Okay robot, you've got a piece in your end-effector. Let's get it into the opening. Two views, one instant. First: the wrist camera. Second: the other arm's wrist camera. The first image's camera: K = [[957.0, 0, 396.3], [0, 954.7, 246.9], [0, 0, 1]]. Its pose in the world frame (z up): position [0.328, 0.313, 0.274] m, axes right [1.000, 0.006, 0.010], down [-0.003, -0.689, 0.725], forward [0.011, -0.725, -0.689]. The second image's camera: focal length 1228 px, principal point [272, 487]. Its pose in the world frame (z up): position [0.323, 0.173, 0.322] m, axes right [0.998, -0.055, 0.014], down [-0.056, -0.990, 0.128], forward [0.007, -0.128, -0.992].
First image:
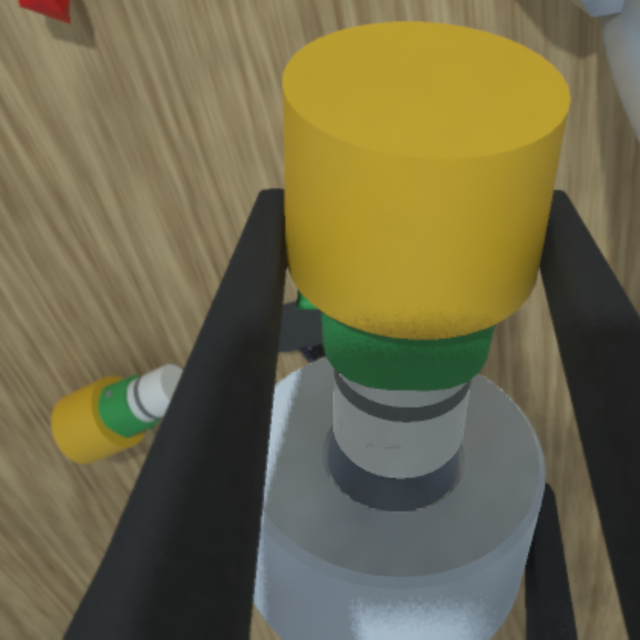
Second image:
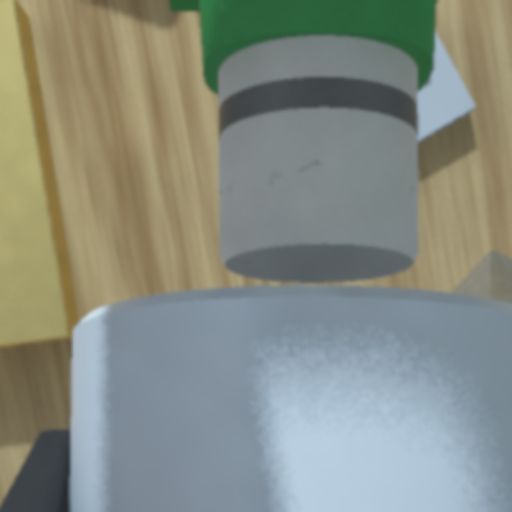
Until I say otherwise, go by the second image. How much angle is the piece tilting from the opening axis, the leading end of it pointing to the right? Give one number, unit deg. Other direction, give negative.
1.0
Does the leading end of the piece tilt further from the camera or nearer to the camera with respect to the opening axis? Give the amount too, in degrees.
0.1° further
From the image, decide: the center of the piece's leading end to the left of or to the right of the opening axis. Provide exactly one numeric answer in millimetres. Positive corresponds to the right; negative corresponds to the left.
0.2
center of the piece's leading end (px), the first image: [398, 428]
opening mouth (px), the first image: [393, 453]
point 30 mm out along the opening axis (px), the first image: [408, 319]
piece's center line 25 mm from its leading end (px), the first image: [407, 313]
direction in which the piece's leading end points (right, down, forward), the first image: [-0.05, 0.79, 0.61]
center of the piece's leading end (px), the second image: [318, 264]
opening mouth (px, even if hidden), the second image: [316, 327]
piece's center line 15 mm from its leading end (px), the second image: [317, 125]
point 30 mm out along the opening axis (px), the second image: [319, 50]
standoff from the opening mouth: 6.6 mm
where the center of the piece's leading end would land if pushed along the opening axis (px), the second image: [318, 326]
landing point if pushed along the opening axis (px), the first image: [395, 455]
